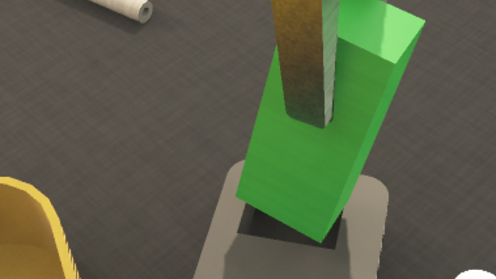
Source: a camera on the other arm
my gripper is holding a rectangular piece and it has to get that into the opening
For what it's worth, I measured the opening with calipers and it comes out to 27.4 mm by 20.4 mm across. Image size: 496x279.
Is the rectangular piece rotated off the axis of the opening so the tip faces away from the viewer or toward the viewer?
Toward

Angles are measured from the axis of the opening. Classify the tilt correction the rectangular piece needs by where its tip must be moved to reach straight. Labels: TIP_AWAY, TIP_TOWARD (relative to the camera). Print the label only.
TIP_AWAY

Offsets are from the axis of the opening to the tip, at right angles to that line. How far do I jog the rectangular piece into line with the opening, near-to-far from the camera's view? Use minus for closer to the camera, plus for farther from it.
+1.0 mm

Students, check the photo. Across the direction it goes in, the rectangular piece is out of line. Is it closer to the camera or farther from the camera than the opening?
Closer

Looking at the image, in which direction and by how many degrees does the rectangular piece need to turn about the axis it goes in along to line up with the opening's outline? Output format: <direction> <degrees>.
counterclockwise 15

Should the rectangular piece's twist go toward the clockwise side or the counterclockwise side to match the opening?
counterclockwise

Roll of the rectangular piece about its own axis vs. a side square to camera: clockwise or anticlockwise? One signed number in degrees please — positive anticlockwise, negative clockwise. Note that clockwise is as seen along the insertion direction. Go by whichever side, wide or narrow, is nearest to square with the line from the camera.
-12

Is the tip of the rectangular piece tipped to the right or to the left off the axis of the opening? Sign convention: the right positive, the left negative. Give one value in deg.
-13

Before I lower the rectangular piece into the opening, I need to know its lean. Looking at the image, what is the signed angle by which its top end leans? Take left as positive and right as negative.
-13°

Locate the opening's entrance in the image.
(292, 212)

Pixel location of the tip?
(292, 197)

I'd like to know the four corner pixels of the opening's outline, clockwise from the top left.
(253, 177), (346, 192), (335, 249), (236, 233)

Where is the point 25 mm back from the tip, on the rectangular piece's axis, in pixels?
(315, 133)

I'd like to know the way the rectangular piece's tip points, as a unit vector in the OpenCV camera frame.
[-0.15, 0.67, 0.72]

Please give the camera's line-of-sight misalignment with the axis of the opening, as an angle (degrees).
37

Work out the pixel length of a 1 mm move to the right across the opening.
3.6

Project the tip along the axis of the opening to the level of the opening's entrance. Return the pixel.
(292, 215)

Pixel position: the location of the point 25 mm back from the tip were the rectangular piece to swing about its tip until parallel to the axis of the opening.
(293, 136)
